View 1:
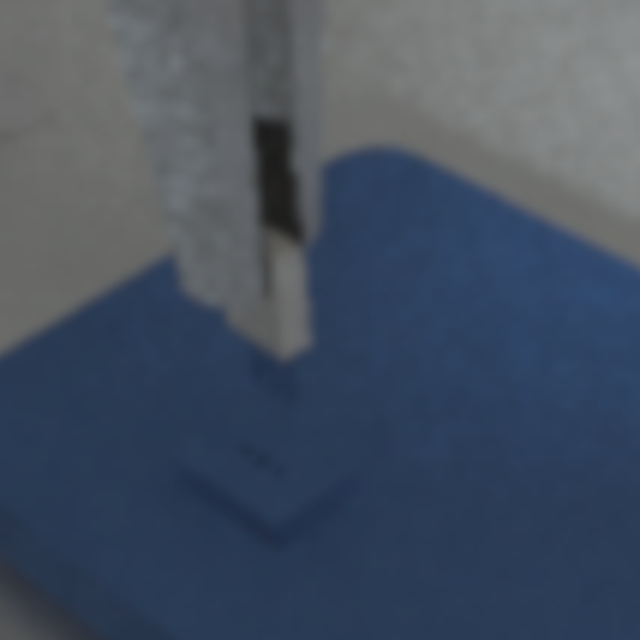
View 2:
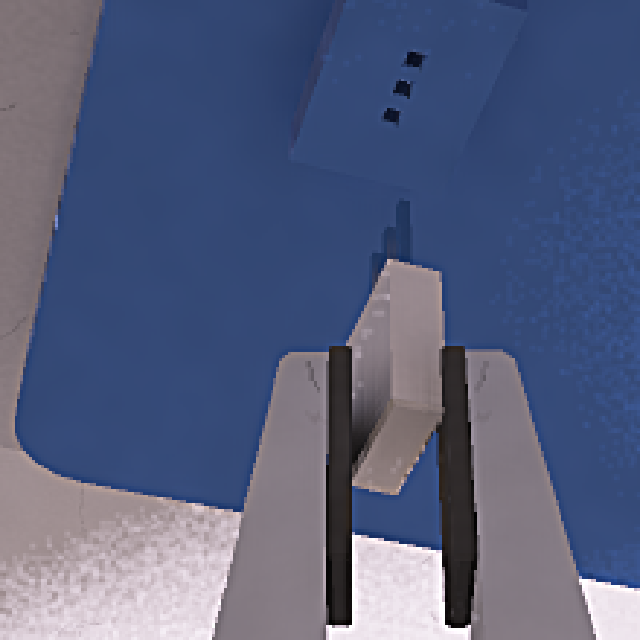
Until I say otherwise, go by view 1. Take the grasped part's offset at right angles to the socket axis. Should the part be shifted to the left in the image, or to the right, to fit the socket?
It should be shifted to the left.
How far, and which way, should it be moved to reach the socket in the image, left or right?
2.1 mm left
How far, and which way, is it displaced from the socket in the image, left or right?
2.1 mm right
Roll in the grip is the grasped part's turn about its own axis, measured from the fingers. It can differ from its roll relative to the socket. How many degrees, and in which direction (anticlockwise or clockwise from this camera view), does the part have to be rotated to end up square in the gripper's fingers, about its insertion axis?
19.1°, anticlockwise
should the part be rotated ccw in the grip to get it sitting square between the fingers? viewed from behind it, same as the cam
yes
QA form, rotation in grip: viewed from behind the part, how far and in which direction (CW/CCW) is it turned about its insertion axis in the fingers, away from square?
19.1° CW
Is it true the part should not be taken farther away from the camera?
No
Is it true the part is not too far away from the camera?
Yes
